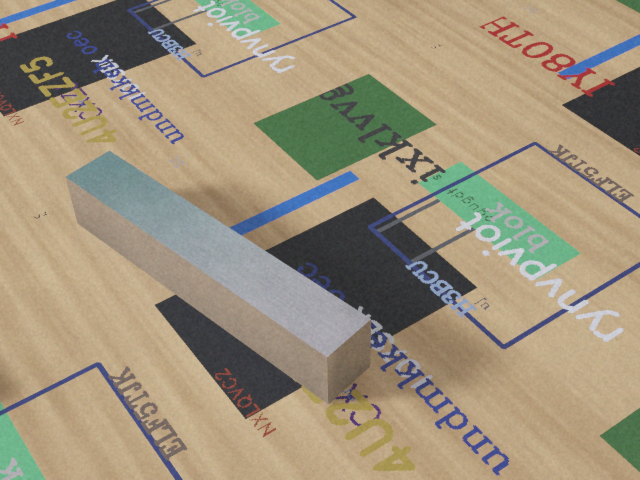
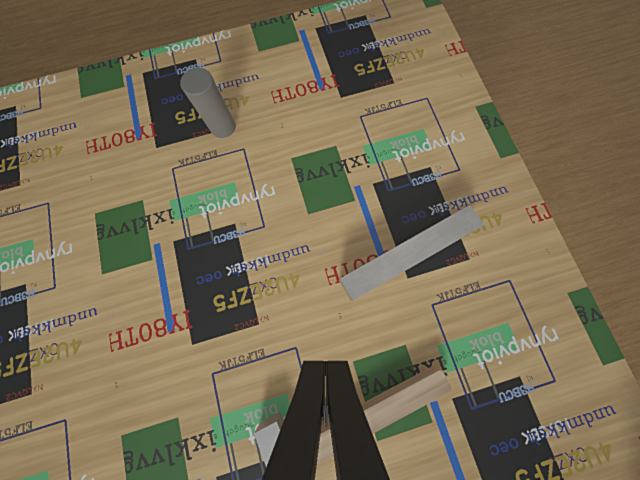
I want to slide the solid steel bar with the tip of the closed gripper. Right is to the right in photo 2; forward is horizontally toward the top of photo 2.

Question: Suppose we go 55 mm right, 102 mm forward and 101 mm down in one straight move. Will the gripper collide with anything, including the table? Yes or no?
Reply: No
